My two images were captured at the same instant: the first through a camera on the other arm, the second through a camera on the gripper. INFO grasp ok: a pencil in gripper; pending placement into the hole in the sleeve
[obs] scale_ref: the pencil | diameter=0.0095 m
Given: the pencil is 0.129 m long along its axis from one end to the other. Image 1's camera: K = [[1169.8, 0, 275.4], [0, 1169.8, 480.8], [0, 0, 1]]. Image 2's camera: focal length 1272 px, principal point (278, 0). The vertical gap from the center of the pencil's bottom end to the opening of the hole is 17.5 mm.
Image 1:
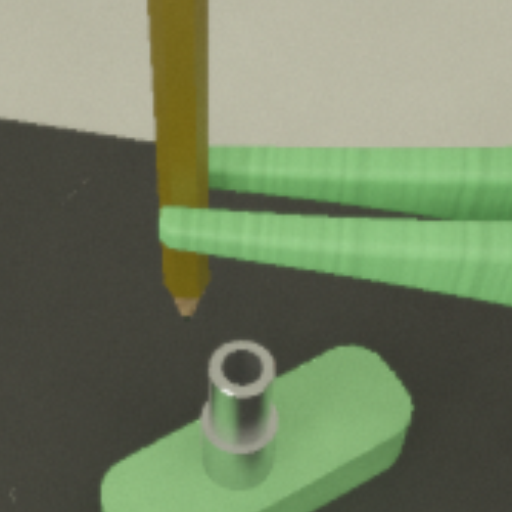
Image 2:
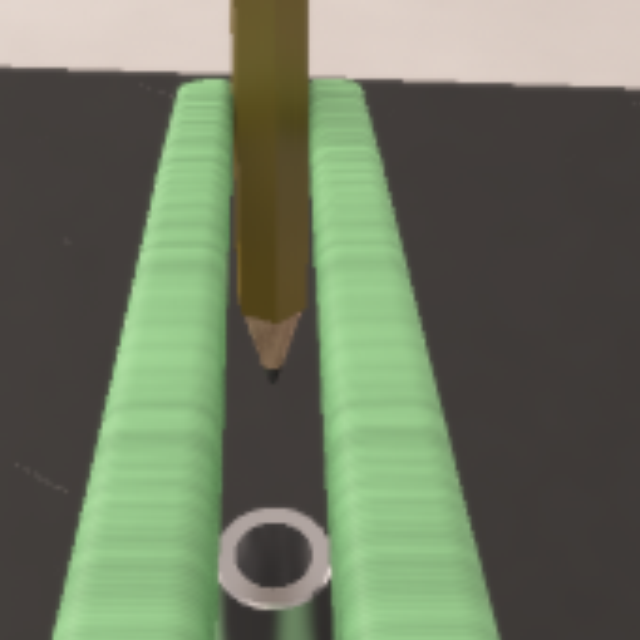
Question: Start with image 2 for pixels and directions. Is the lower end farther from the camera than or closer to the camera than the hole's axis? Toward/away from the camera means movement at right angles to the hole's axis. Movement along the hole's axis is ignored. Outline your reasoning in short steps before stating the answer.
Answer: Image 2: lower end at (272, 380), hole at (273, 554)
Image 1: lower end at (187, 319), hole at (242, 367)
Let g be the gap along the axis, d the offset away from image 2's camera, and s the offset to the right in image 2
s ≈ 0.1 mm
In image 2 it looks 20.7 mm out along the axis: 0.63 g + 0.78 d = 20.7
In image 1 it looks -12.5 mm across the axis (right is positive): -1.0 d + 0.04 s = -12.5
Solving: g = 17.4 mm, d = 12.5 mm
Answer: Farther
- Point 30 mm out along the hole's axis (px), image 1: (245, 292)
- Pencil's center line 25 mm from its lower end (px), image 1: (185, 249)
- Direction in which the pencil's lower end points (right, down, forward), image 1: [-0.05, 0.44, 0.90]
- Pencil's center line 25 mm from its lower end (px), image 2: (271, 226)
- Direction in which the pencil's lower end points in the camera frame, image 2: [0.01, 0.89, 0.46]
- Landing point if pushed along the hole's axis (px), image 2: (273, 476)
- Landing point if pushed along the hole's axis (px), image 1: (189, 362)
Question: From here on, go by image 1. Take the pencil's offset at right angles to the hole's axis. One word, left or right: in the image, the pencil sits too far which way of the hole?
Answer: left
